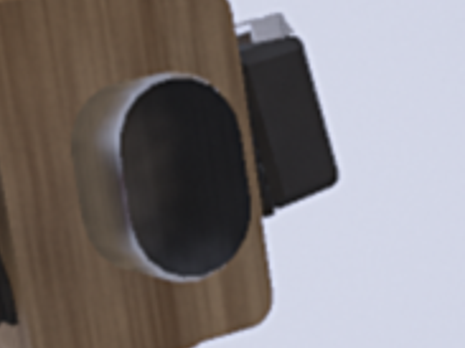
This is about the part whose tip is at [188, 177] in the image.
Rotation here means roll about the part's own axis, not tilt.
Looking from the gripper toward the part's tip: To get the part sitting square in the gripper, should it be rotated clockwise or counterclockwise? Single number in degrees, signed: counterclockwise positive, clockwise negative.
-9.3
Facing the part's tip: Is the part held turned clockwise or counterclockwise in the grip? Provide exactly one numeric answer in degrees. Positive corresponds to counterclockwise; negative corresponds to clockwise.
-9.3
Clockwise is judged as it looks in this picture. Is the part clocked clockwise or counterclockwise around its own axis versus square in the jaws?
clockwise
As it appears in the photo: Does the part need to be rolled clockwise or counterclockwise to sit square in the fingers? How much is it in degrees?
9.3° counterclockwise
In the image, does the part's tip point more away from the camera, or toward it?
toward
